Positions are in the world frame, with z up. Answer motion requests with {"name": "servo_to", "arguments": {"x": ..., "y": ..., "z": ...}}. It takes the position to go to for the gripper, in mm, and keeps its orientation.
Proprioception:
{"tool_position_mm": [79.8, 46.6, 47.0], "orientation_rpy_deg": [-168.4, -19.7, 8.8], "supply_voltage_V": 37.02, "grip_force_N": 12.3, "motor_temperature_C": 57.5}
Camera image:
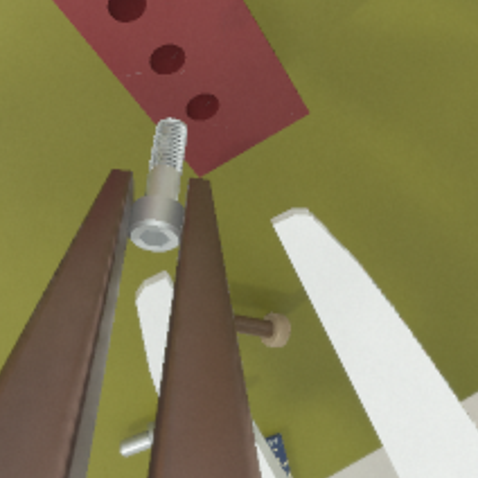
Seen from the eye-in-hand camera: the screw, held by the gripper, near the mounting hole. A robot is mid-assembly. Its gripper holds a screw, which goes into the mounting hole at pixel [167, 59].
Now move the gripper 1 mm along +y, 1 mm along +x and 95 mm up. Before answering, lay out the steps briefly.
Now at [79.8, 46.6, 47.0]
Move by [1.0, 1.0, 95.0]
x: 79.8 + 1.0 = 80.8
y: 46.6 + 1.0 = 47.6
z: 47.0 + 95.0 = 142.0
=> {"name": "servo_to", "arguments": {"x": 80.8, "y": 47.6, "z": 142.0}}
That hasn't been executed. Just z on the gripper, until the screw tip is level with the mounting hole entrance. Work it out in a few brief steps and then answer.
Now at [79.8, 46.6, 47.0]
Move by [0.0, 0.0, -13.4]
x: 79.8 + 0.0 = 79.8
y: 46.6 + 0.0 = 46.6
z: 47.0 - 13.4 = 33.6
=> {"name": "servo_to", "arguments": {"x": 79.8, "y": 46.6, "z": 33.6}}
